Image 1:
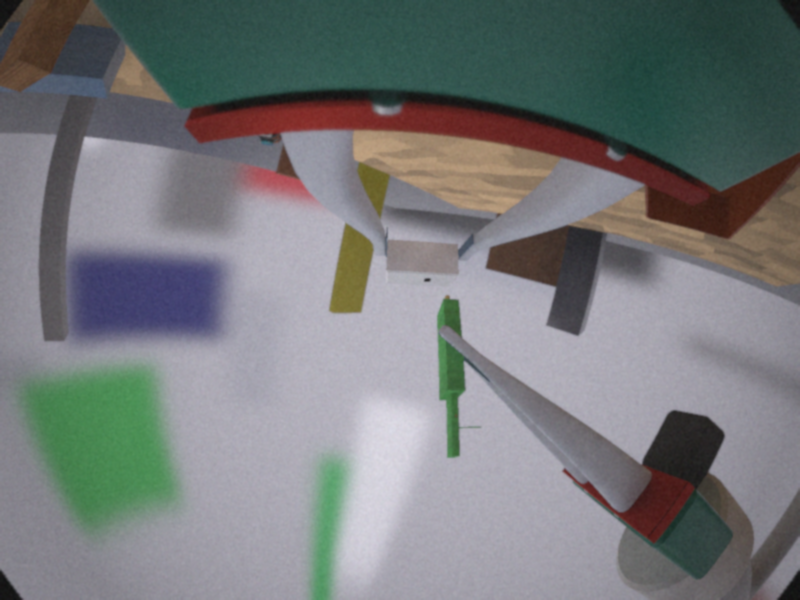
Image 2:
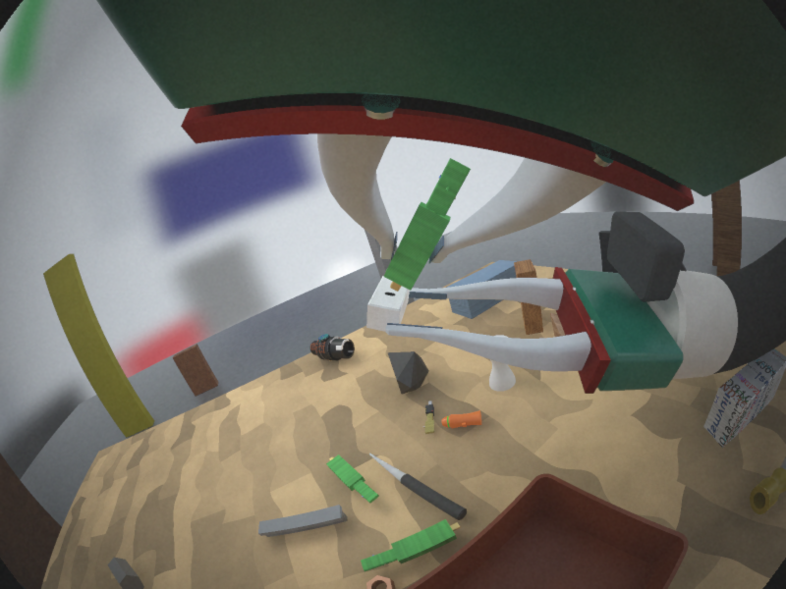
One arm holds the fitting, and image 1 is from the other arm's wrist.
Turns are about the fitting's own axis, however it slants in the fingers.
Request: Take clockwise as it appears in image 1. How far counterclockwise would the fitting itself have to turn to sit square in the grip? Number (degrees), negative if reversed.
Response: 15.0

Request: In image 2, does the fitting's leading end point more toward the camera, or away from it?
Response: Away

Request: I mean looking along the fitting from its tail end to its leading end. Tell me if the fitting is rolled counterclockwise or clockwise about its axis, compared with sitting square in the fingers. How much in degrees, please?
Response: 15.0° clockwise

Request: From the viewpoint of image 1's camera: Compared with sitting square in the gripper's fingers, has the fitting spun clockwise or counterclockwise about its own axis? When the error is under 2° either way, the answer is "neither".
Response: Clockwise
